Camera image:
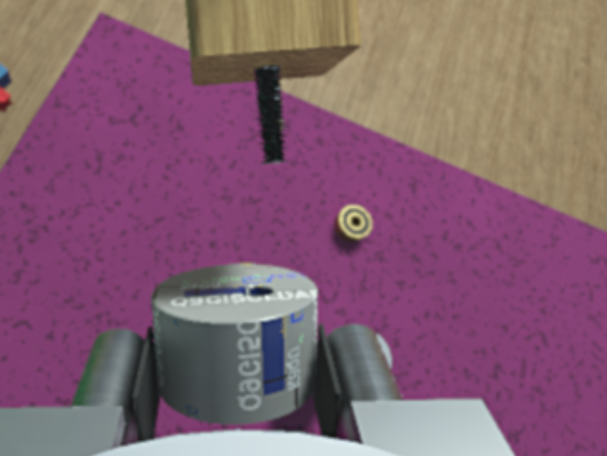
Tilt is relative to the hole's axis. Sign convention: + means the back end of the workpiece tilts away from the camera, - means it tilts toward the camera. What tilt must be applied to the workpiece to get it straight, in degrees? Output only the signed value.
-6.6
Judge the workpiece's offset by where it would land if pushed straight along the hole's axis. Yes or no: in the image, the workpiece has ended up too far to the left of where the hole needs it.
No
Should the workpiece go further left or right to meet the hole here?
left
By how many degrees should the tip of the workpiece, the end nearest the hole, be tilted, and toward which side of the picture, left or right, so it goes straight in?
3.5° to the left
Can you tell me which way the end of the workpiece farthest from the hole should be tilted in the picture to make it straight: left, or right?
Right
